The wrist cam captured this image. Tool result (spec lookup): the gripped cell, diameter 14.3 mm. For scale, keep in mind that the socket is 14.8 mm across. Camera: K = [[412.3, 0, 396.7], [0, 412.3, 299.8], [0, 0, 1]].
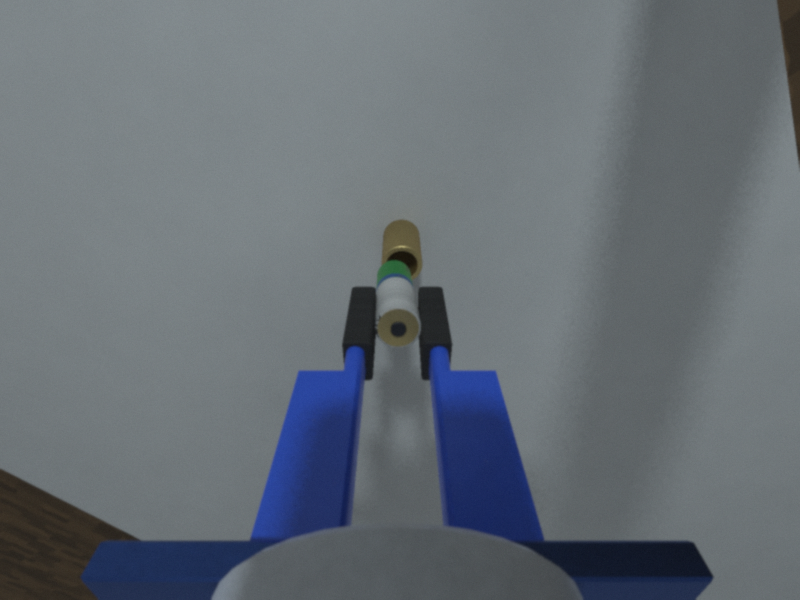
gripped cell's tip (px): (393, 276)
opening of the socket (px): (401, 265)
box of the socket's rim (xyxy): [386, 250, 417, 278]
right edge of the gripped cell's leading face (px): (410, 276)
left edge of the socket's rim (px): (386, 265)
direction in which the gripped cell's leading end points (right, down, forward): [-0.03, -0.37, 0.93]
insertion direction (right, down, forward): [0.00, -0.55, 0.84]
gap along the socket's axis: 19 mm
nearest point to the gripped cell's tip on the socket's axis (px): (402, 286)
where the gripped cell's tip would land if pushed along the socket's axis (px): (394, 255)
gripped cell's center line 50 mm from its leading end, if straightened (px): (392, 354)

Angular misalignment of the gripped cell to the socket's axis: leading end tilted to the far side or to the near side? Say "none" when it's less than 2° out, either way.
far side

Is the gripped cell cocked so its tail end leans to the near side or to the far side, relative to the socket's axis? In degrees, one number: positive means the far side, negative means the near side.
-11

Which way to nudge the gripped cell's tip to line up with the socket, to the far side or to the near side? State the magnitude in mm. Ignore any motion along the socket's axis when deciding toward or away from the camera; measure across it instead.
far side, 5 mm

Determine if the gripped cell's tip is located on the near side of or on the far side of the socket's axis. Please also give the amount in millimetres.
near side, 5 mm

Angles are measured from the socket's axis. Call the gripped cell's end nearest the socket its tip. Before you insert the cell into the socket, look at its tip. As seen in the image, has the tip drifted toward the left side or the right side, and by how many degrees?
The left side, 2 degrees

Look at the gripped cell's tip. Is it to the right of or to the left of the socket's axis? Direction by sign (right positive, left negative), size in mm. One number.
-4

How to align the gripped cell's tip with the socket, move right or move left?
right
